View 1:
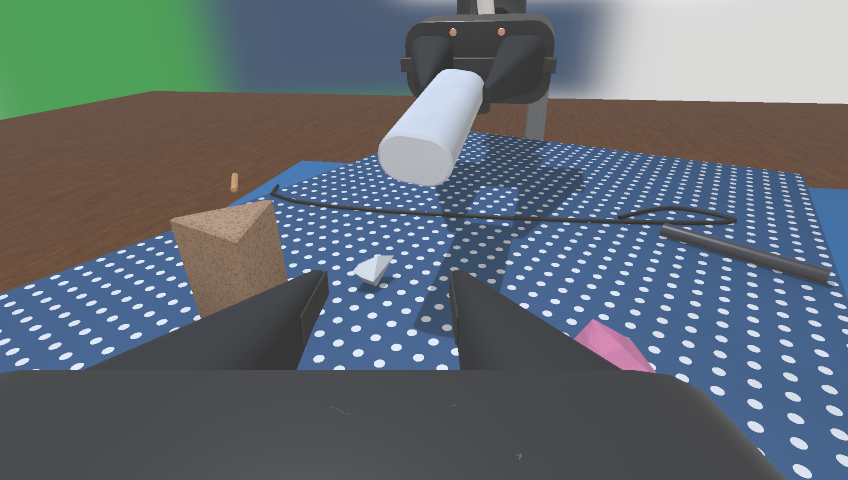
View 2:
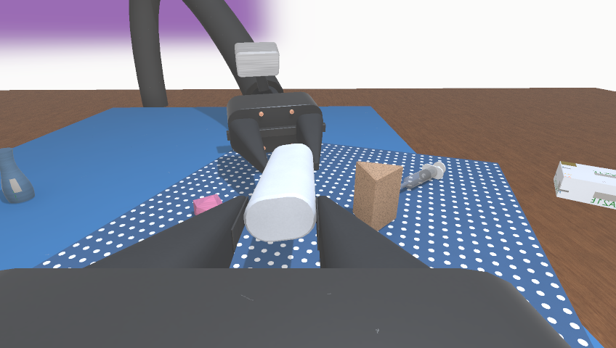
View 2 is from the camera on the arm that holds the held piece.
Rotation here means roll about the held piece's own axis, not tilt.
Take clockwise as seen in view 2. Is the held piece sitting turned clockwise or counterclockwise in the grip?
counterclockwise

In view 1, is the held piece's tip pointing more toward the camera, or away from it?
toward

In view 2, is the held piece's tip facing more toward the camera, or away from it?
away

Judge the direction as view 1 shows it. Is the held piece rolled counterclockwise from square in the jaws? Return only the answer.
no

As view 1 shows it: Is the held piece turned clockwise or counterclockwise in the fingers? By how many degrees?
clockwise, 8 deg

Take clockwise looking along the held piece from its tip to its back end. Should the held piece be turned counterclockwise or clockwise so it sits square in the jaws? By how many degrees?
counterclockwise, 8 deg
